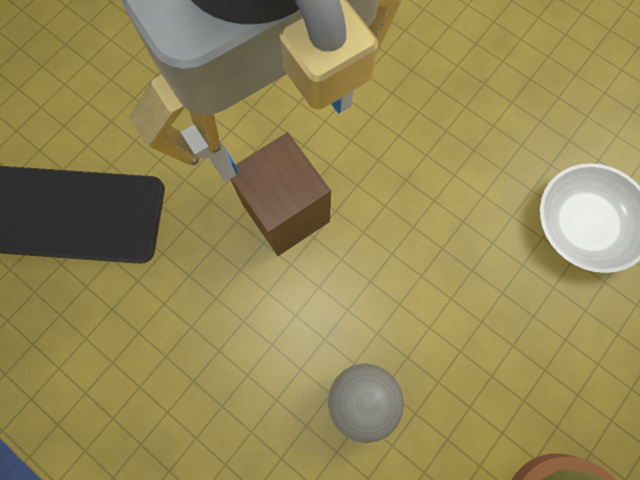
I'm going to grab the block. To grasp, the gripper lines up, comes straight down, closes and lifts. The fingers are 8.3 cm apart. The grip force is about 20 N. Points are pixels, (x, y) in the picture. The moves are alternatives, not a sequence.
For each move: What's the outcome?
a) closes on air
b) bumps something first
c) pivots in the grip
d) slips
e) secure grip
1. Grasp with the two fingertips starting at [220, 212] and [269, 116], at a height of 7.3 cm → d
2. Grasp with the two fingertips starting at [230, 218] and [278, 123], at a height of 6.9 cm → d
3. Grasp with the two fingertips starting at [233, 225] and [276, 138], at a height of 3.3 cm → d
